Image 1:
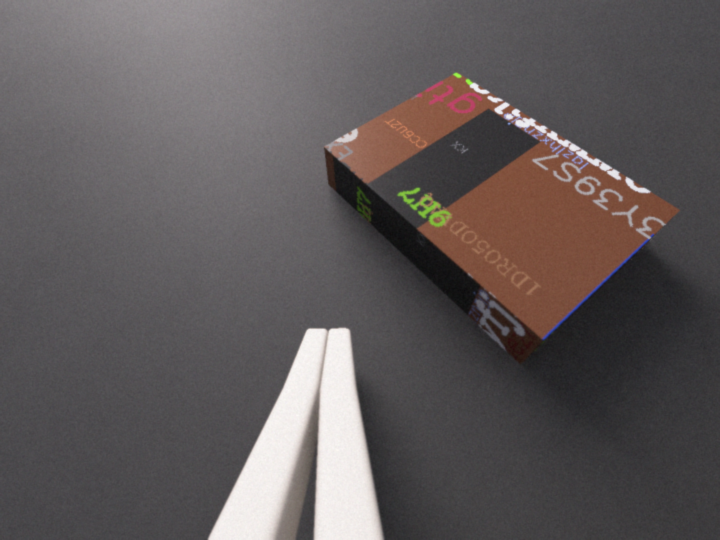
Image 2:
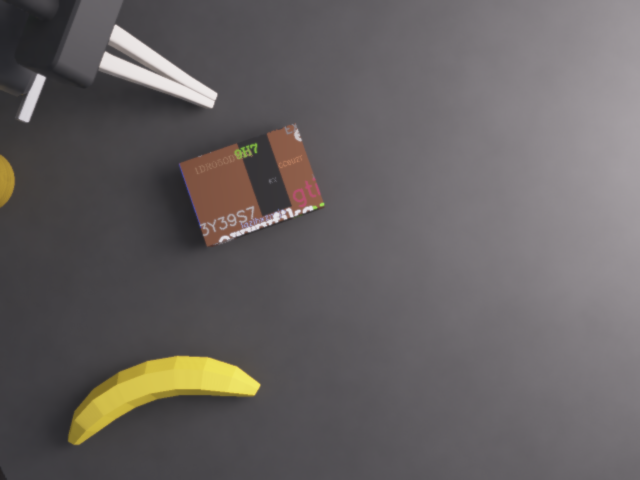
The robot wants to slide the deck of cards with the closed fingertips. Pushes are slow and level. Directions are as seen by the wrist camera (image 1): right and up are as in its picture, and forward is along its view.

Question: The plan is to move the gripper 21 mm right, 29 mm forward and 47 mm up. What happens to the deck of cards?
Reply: It slides, and turns clockwise by about 20° (seen from above).

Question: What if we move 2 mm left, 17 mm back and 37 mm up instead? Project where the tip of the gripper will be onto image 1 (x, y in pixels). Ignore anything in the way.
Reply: [314, 201]
